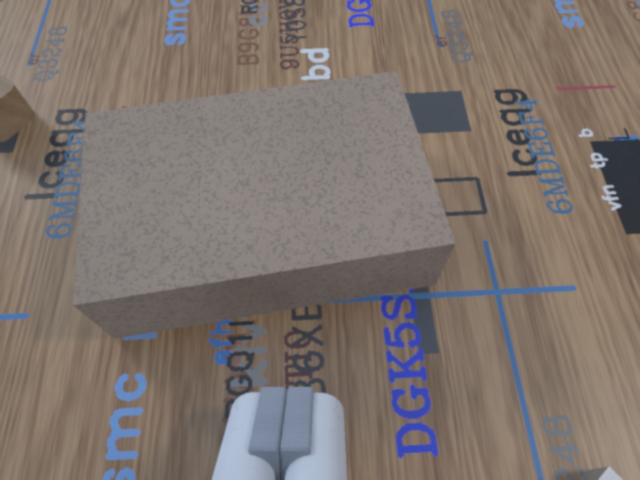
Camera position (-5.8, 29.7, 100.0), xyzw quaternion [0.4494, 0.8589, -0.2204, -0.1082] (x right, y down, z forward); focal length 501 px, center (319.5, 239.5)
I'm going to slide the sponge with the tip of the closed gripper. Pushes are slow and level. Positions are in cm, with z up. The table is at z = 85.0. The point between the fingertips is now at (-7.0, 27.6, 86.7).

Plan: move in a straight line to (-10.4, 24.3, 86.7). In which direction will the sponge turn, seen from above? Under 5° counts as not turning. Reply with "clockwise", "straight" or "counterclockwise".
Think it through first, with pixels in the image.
The push goes from (287, 411) to (267, 248).
In the image, it goes mostly up.
The center of mass is at (261, 199). Projected to the push's height, it's at (260, 194).
The push's line passes through the center of mass.
Pushing up, through the center of mass, slides it with almost no turn.
Answer: straight
